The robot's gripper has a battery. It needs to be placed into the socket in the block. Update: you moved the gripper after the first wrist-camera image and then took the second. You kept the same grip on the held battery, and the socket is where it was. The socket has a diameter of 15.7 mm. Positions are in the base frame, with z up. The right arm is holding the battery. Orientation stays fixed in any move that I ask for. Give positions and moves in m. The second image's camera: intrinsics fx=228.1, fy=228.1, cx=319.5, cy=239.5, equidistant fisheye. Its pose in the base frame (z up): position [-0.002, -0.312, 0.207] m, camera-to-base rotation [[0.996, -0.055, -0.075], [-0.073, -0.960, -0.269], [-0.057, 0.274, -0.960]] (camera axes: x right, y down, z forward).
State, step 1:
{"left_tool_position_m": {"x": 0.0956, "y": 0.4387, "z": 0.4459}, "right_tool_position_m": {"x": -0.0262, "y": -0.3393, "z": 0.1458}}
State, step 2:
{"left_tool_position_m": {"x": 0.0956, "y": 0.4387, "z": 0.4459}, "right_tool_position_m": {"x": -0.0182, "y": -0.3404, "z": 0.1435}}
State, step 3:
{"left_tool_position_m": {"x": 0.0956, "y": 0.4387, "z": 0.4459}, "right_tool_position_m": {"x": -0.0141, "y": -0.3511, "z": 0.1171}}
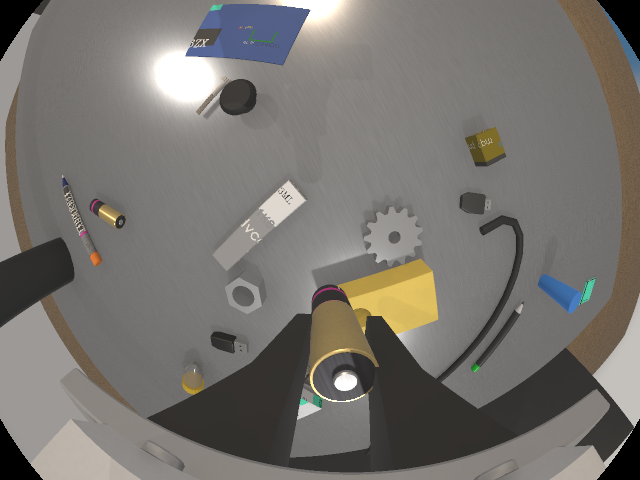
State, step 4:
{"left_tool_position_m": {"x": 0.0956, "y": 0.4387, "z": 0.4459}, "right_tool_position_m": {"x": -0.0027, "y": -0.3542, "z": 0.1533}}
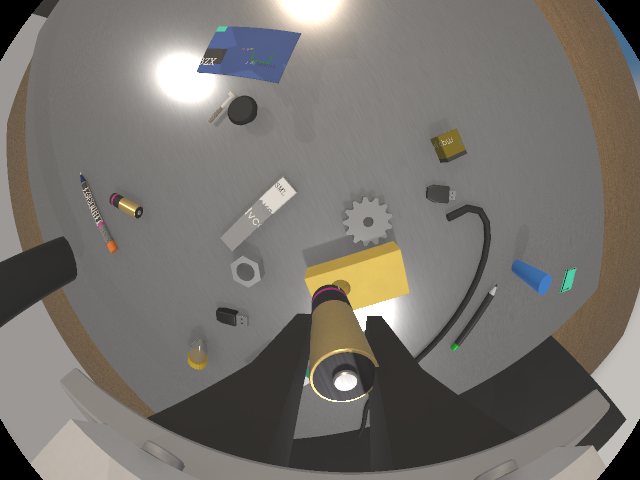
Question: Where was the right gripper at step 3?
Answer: {"x": -0.0141, "y": -0.3511, "z": 0.1171}

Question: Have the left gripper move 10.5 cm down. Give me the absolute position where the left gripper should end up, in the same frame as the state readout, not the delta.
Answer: {"x": 0.0956, "y": 0.4387, "z": 0.3409}
